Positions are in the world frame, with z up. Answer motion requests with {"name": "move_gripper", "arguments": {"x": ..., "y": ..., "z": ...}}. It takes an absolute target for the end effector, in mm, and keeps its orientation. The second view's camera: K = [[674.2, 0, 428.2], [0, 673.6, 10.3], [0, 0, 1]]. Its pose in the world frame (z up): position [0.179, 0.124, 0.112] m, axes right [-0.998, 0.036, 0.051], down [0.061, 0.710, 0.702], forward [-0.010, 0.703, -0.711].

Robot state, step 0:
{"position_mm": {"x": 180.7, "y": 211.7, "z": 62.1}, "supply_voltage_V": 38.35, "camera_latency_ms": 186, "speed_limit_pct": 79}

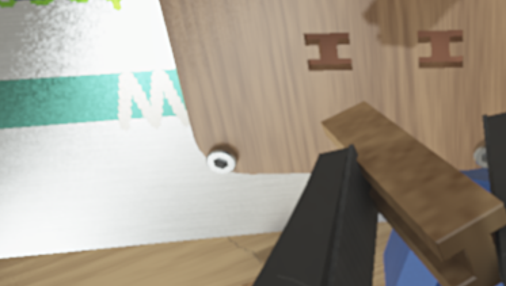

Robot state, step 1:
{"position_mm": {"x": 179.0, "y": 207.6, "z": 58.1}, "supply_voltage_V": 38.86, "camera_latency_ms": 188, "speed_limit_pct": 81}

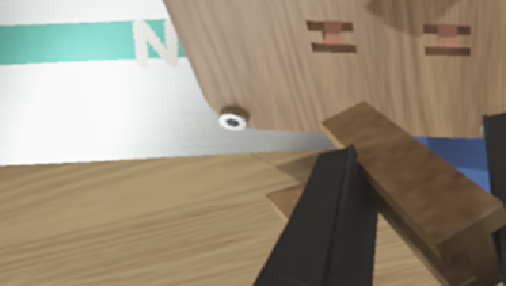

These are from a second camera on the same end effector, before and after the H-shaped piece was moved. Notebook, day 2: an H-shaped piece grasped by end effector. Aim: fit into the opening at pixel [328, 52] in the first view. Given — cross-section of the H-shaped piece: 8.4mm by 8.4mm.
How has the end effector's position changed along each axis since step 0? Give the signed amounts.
{"x": -1.7, "y": -4.1, "z": -4.0}
